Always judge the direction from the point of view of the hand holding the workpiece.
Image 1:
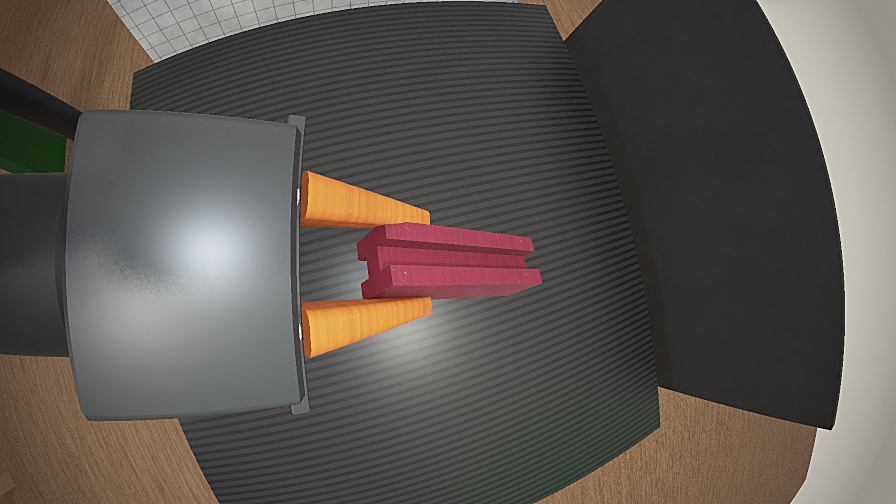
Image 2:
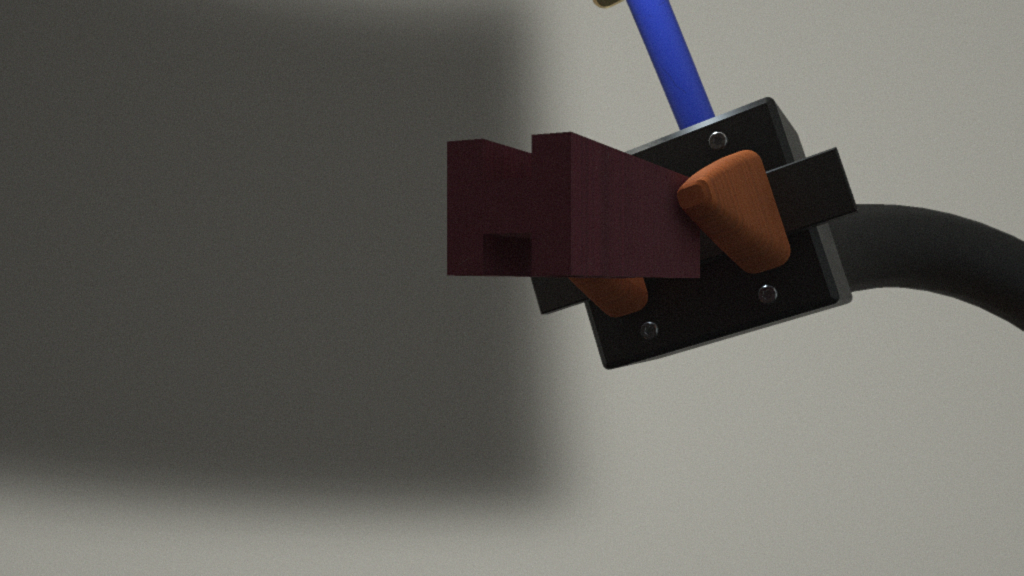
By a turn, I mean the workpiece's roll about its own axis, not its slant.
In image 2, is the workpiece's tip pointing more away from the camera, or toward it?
Toward
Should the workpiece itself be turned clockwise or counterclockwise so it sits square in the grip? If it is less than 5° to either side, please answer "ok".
Clockwise
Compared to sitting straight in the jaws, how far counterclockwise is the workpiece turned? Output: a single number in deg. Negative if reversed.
18
